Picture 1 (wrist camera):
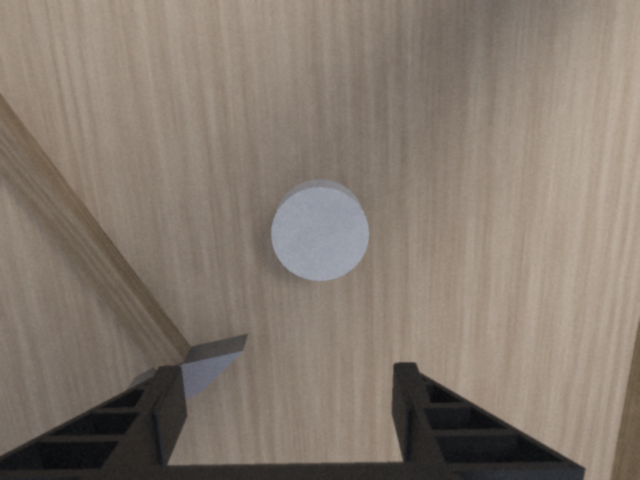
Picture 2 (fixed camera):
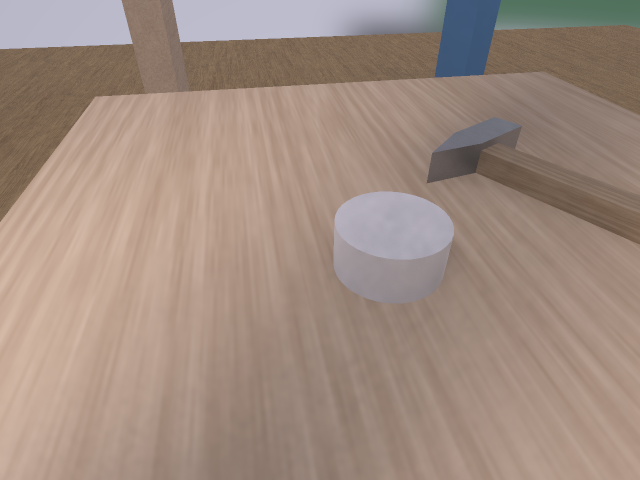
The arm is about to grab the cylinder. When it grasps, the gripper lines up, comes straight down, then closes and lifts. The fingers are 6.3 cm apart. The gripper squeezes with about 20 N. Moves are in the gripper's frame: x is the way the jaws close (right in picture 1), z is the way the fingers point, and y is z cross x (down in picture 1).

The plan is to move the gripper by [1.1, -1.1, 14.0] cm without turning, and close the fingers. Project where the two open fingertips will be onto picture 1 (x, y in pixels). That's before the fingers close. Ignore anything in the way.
[267, 231] and [373, 229]

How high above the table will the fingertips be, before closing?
1.6 cm

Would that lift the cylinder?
Yes.

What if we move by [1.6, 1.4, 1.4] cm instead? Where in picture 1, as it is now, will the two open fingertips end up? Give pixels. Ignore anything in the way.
[247, 400] and [430, 397]

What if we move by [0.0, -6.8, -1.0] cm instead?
[144, 173] and [408, 169]

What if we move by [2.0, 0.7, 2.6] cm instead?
[262, 364] and [435, 361]

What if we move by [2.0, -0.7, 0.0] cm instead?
[248, 370] and [458, 367]

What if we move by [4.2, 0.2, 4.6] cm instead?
[321, 324] and [477, 322]

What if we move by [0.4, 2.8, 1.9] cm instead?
[219, 425] and [393, 422]

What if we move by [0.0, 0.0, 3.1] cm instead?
[208, 340] and [378, 337]

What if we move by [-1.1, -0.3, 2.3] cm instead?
[170, 344] and [349, 342]
